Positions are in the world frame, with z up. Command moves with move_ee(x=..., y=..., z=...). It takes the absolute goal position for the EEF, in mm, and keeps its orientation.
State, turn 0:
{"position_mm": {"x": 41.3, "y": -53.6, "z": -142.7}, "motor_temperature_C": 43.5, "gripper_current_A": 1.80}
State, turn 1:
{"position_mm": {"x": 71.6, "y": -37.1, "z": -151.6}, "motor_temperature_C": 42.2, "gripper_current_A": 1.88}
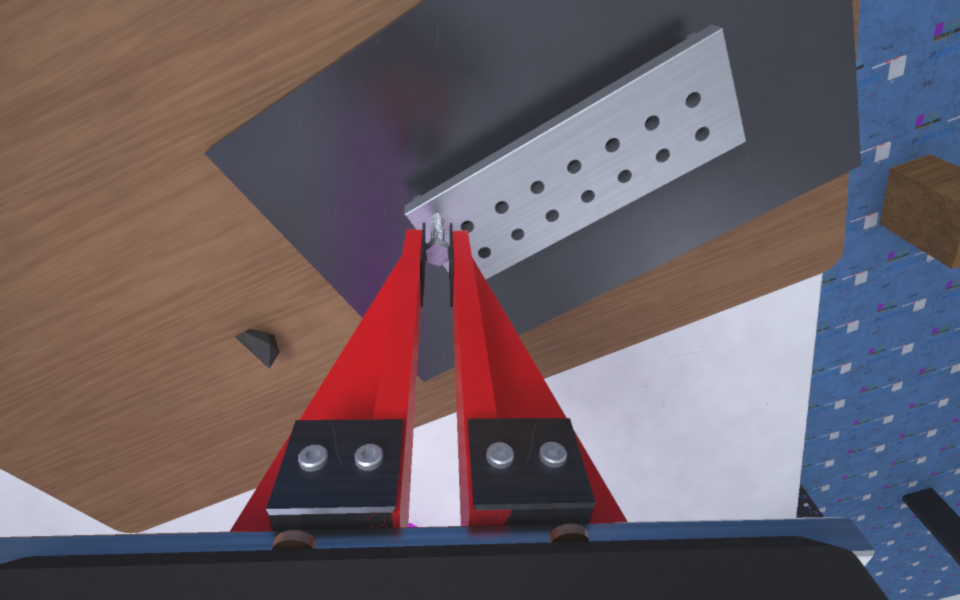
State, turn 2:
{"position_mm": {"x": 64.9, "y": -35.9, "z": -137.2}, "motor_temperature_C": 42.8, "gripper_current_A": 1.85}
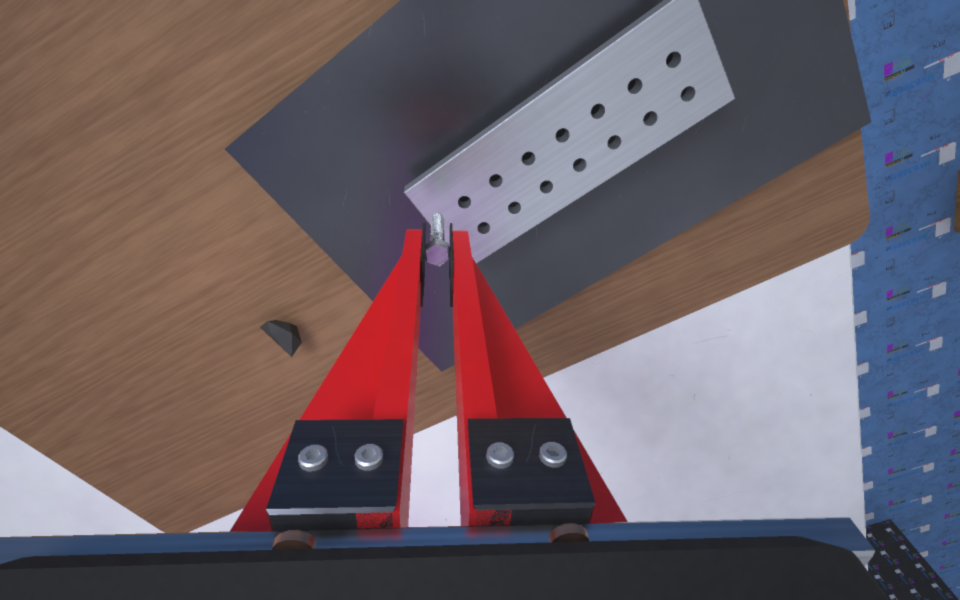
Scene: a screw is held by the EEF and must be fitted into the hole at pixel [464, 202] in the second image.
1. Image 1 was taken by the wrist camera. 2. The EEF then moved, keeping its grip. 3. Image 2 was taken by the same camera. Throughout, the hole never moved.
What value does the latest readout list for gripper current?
1.85 A

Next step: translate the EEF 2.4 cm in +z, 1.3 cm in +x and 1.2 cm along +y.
move_ee(x=77.9, y=-23.9, z=-113.2)
